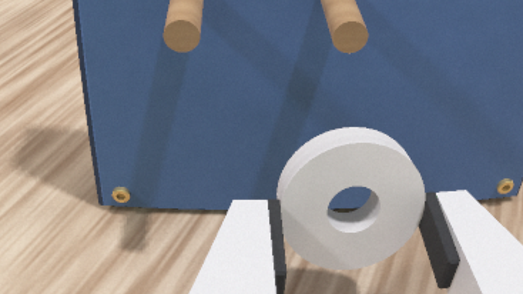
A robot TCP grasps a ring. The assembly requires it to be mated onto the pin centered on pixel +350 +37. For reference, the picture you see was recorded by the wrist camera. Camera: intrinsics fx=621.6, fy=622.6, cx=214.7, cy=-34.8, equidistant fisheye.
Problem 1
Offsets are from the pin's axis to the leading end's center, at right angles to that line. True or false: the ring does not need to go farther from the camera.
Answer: True
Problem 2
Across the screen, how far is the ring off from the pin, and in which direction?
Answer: 8.1 mm to the left
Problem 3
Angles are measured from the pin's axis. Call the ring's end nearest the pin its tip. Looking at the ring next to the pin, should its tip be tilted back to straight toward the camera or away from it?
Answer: Its tip should be tilted back toward the camera.
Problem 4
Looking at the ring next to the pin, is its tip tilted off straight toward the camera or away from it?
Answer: Its tip is tilted off away from the camera.
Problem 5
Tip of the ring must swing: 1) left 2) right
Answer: 2
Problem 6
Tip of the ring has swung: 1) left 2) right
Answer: 1
